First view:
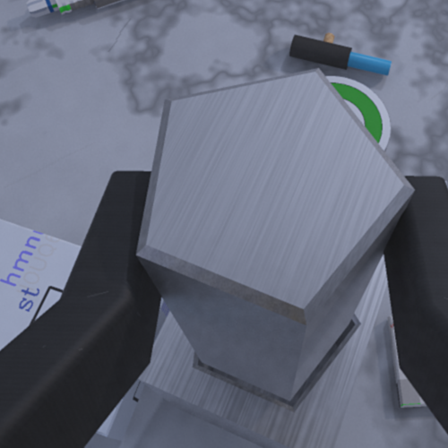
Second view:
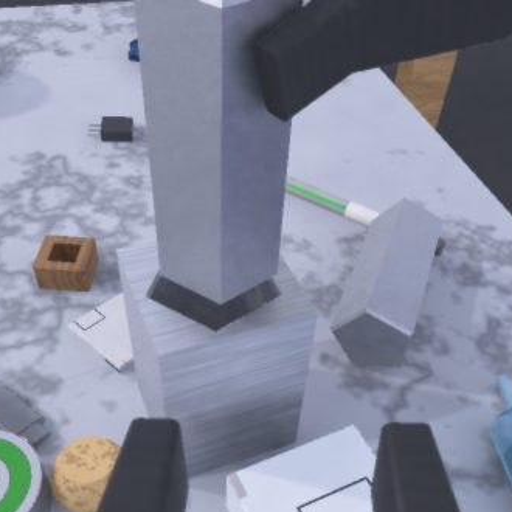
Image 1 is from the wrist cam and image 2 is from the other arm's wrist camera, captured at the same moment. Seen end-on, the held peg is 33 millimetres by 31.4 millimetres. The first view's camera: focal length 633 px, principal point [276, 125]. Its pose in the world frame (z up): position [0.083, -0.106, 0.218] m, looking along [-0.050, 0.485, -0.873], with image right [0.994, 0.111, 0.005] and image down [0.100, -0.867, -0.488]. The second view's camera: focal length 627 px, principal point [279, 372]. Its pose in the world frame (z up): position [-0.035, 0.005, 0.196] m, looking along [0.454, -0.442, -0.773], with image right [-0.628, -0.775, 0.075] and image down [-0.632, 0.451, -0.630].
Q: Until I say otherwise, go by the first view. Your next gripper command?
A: Move the held peg 1.7 mm up in the image. Then guide it straight in.
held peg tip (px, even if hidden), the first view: [270, 319]
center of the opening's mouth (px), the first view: [271, 317]
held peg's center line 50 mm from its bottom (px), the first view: [269, 248]
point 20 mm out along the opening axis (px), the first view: [271, 295]
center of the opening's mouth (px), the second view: [213, 280]
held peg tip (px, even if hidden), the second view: [218, 265]
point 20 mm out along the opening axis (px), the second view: [213, 225]
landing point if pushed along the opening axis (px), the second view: [218, 278]
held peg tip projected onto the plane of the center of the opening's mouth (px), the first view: [270, 324]
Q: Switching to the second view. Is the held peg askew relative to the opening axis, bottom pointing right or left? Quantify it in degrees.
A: 0°
